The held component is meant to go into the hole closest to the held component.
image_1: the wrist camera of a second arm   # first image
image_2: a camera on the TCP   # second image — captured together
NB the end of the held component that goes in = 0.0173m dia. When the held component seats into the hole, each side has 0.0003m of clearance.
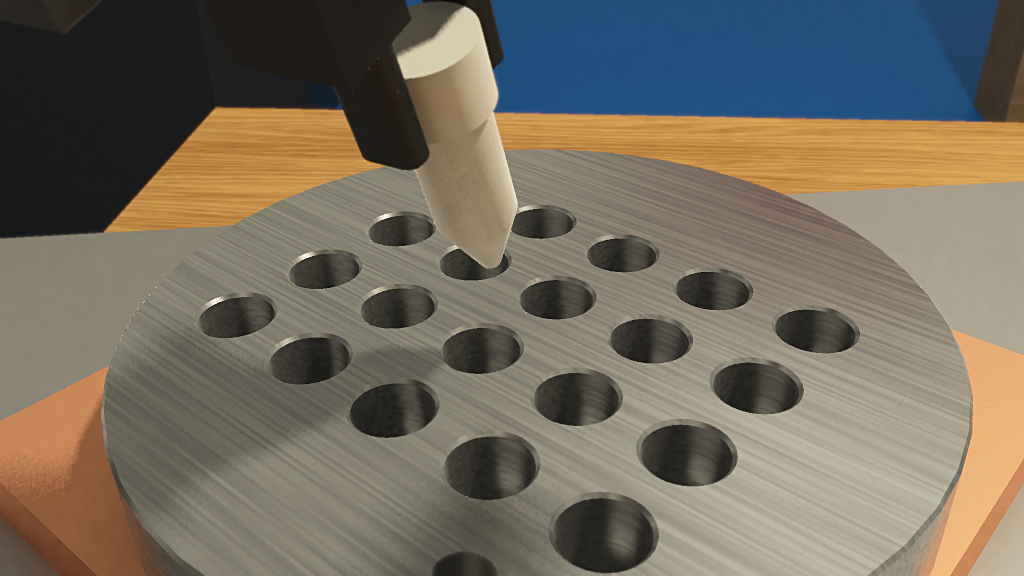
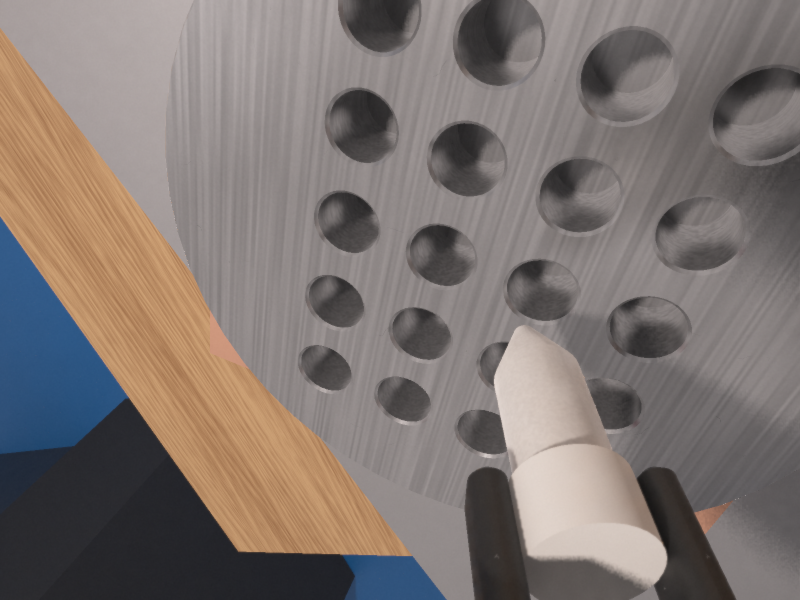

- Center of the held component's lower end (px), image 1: x=491, y=260
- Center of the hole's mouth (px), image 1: x=480, y=347
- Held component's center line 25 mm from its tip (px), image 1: x=464, y=176
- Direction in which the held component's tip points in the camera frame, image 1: [0.19, 0.63, 0.75]
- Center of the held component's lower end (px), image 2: x=523, y=333
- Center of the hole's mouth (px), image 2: x=541, y=293
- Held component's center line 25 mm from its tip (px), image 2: x=546, y=411
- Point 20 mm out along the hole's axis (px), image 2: x=527, y=336
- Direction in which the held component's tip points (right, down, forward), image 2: [0.00, -0.55, 0.84]
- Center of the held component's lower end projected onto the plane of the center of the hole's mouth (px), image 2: x=540, y=281
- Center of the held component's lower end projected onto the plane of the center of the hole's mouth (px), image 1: x=494, y=350

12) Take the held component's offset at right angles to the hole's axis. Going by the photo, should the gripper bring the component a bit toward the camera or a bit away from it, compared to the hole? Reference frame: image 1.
A bit away from the camera, 1.3 mm.

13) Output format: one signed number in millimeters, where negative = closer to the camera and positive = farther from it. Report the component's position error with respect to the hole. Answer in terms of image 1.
-1.3

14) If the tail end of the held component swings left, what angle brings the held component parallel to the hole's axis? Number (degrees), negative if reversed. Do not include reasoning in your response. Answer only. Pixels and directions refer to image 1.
-11

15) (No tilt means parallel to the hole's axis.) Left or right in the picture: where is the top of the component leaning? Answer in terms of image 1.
Left

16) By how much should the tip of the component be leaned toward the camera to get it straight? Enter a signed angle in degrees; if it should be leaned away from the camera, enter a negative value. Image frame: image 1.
17°

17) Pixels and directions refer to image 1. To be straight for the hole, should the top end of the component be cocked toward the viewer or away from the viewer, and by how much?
Away from the viewer, 17°
